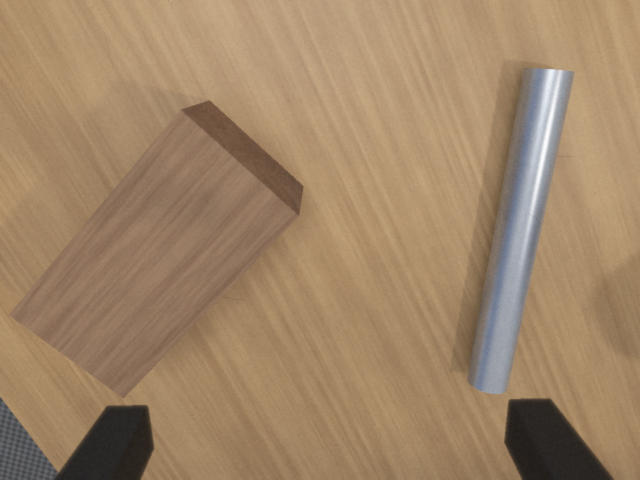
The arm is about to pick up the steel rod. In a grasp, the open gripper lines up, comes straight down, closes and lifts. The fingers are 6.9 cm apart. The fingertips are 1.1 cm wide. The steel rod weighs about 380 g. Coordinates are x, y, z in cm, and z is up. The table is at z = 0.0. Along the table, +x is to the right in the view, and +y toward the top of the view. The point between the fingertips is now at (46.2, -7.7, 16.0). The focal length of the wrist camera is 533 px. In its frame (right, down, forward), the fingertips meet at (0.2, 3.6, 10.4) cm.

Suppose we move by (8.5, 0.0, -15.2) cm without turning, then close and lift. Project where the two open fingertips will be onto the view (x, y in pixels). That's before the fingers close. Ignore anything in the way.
(431, 216) and (580, 213)

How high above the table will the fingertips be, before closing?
0.8 cm

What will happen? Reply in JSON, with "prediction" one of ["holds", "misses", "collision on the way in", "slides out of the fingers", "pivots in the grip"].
{"prediction": "holds"}
